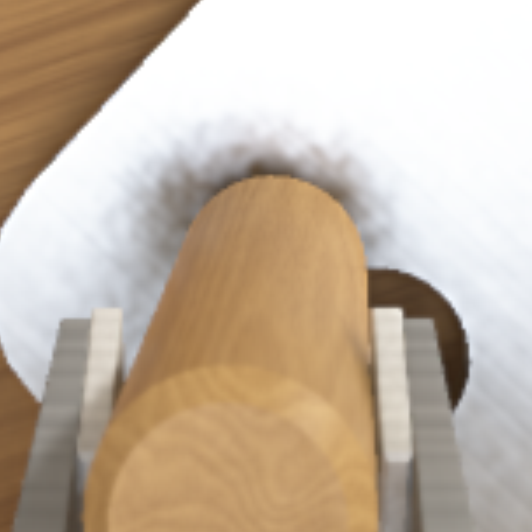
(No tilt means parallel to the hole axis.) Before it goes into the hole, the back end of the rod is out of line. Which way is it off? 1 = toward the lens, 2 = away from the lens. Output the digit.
1
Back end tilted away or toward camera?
toward
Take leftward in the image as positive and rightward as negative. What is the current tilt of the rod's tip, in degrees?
-2°
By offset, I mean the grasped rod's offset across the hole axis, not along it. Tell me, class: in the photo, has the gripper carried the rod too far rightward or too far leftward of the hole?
It has carried it too far leftward.
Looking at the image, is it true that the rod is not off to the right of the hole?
Yes
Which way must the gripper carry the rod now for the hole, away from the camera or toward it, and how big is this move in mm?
Away from the camera, 12.2 mm.
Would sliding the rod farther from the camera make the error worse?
No
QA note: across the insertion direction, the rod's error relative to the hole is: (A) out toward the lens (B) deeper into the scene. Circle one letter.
A
